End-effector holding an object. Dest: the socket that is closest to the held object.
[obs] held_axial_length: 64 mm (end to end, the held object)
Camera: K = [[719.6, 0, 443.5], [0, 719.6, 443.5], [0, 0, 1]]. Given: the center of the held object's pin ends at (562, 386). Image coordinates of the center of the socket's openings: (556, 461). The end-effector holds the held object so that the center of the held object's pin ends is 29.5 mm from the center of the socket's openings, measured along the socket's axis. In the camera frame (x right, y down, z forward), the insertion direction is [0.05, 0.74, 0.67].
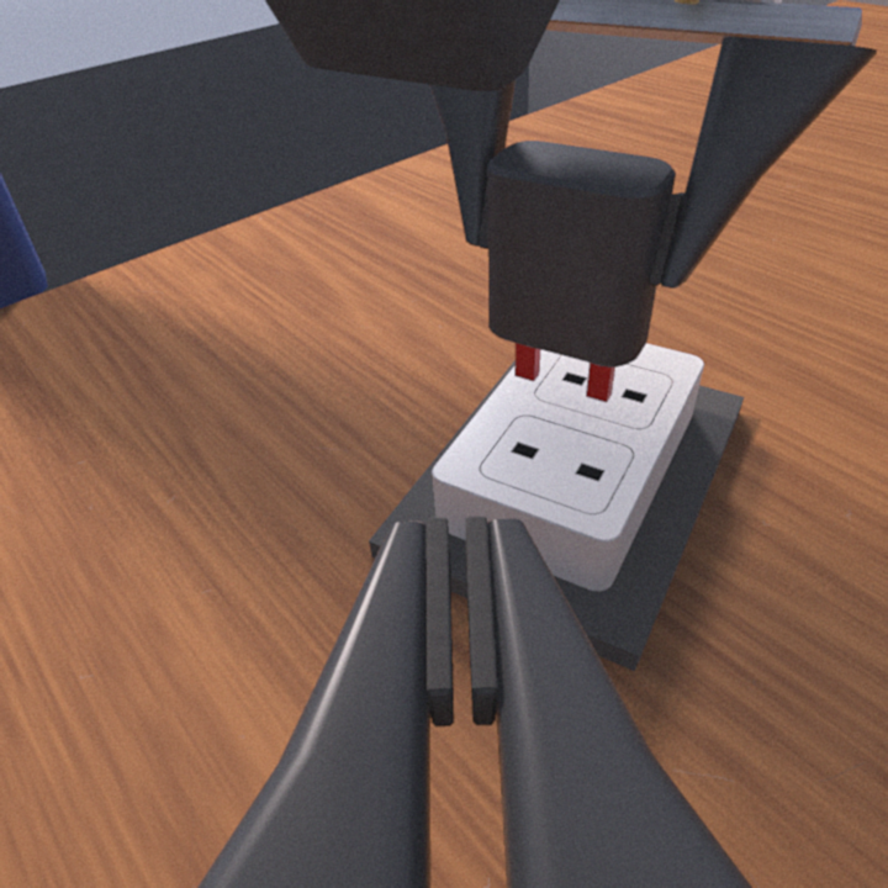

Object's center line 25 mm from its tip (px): (567, 311)
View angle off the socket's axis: 46°
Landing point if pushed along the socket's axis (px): (556, 460)
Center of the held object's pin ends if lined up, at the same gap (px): (562, 387)
